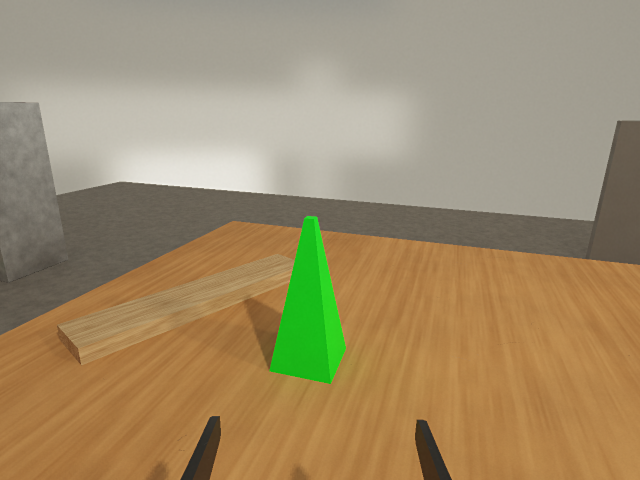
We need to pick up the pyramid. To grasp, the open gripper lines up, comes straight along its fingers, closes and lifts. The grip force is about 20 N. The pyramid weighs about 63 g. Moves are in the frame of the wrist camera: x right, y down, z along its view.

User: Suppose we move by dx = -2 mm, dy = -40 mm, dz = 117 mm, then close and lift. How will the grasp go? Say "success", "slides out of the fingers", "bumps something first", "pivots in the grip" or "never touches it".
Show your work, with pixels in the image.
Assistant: Open fingertips: (265, 267) and (366, 268)
Their height above the table: 76 mm
Way in: clear.
Between the pads: nothing. They close 9 mm short of it.
Answer: never touches it
